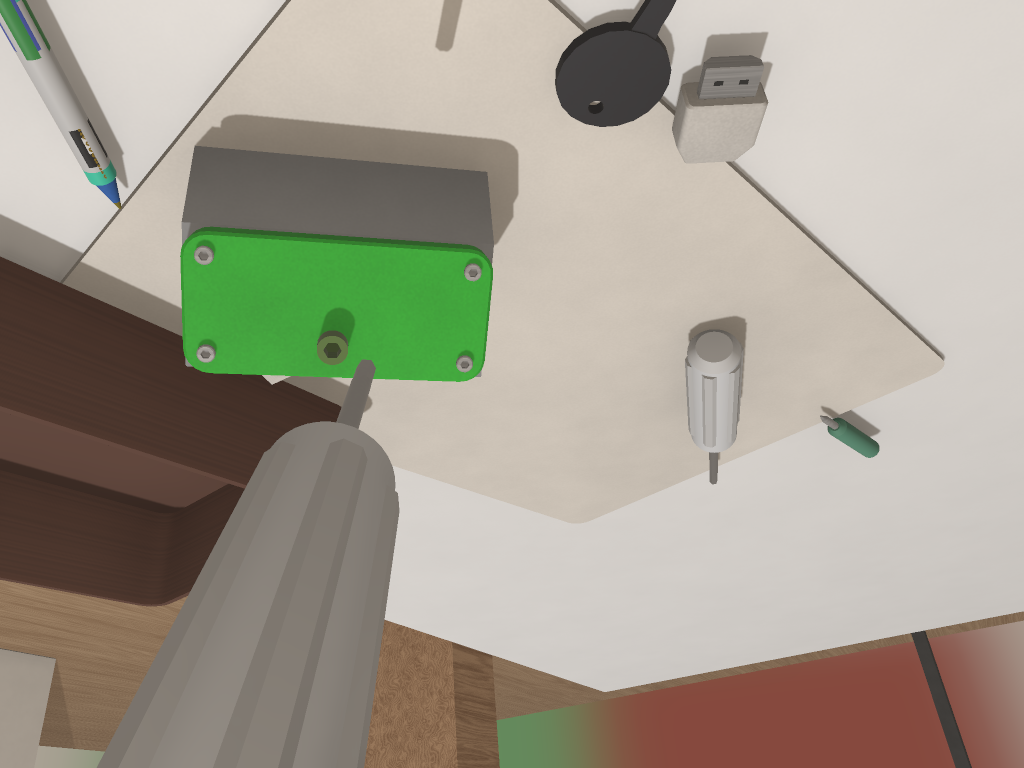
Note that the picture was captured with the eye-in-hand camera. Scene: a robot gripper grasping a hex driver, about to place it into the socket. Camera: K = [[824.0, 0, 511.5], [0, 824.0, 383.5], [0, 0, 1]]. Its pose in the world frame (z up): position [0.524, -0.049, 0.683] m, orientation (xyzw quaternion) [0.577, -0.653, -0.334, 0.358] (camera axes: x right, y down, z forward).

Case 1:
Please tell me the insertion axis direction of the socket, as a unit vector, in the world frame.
[-0.59, 0.17, -0.79]

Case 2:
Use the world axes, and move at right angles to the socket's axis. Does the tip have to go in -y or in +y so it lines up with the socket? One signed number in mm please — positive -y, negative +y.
-8.7

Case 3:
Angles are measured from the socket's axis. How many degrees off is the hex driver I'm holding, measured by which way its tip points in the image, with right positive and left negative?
7°

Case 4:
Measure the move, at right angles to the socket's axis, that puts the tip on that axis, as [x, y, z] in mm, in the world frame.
[-5.0, 8.7, 5.6]

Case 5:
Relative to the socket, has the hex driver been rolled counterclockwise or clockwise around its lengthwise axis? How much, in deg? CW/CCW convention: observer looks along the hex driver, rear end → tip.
0°

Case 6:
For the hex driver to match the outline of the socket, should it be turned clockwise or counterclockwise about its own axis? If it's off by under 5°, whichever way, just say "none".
none

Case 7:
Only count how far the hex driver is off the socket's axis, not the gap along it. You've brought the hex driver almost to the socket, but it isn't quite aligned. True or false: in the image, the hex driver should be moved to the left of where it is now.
True

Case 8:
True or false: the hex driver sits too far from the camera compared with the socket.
False

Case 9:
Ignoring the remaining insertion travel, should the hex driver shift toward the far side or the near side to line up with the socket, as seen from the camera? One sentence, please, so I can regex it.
It should shift toward the far side.

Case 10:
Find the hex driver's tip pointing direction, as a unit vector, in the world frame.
[-0.62, 0.05, -0.78]

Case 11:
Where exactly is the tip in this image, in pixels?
(366, 367)

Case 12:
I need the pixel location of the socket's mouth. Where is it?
(332, 350)

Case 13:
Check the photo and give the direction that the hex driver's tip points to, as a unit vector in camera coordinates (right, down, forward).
[-0.06, -0.34, 0.94]

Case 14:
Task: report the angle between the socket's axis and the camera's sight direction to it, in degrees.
18

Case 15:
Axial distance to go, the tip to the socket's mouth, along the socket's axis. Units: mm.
37.8 mm

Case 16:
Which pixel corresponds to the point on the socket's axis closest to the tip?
(329, 408)

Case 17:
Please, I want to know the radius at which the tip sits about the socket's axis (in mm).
11.5
